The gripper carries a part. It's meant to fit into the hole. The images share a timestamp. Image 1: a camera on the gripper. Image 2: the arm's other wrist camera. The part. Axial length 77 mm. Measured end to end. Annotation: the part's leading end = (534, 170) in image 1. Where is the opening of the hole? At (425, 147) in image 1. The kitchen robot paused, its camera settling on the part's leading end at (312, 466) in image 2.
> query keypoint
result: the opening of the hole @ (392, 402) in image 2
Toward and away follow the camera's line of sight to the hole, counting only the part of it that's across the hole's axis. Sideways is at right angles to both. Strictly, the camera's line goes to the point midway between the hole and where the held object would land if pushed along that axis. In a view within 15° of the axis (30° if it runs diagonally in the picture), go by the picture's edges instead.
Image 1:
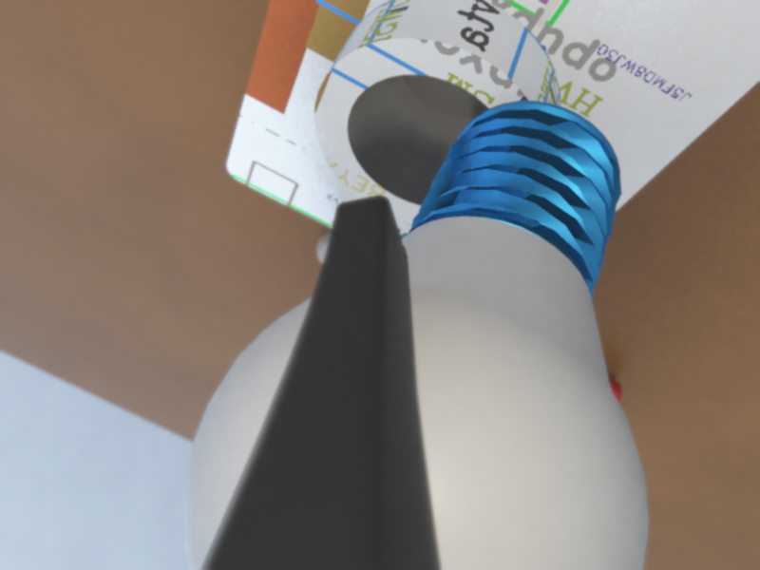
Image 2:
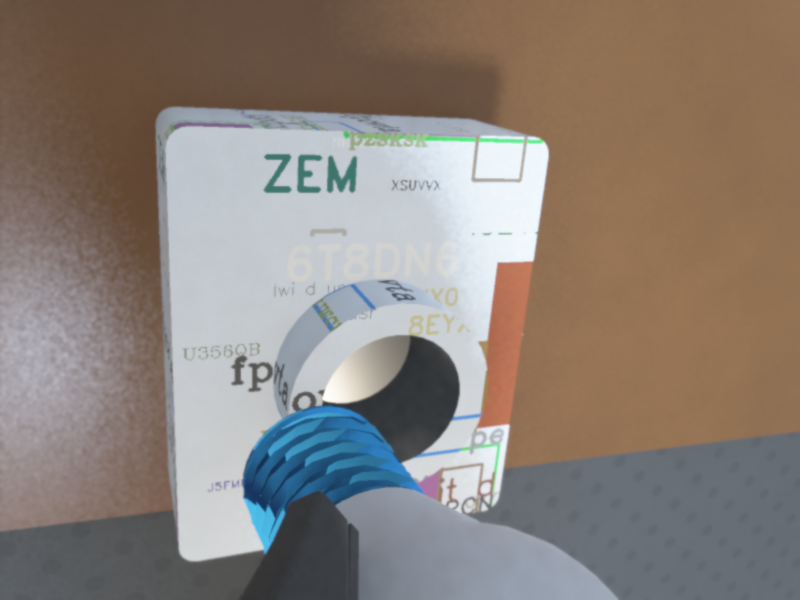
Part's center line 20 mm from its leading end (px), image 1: (499, 262)
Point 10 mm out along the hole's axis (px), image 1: (408, 188)
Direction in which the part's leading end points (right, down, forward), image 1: [0.37, -0.71, 0.60]
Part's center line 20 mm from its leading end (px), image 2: (353, 538)
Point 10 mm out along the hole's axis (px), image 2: (413, 430)
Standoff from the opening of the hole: 0.003 m
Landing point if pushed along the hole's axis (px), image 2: (308, 456)
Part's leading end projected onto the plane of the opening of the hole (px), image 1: (538, 157)

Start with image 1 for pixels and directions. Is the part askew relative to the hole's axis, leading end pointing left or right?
Right

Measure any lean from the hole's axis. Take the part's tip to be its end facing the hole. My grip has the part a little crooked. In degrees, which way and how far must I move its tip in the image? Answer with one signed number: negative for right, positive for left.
4°

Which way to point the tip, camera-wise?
Toward the camera.

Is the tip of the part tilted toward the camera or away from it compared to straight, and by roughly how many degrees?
Away from the camera, 2°

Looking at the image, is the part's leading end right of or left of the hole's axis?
Right

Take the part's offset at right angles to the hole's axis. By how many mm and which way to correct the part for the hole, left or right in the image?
17 mm left

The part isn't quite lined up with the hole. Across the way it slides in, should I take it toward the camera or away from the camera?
away

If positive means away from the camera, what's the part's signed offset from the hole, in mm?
-5 mm

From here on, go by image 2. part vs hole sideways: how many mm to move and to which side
18 mm, right

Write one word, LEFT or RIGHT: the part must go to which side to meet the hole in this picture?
RIGHT

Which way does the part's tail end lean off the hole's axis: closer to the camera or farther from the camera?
Farther

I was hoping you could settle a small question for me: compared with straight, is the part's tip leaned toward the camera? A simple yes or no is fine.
Yes
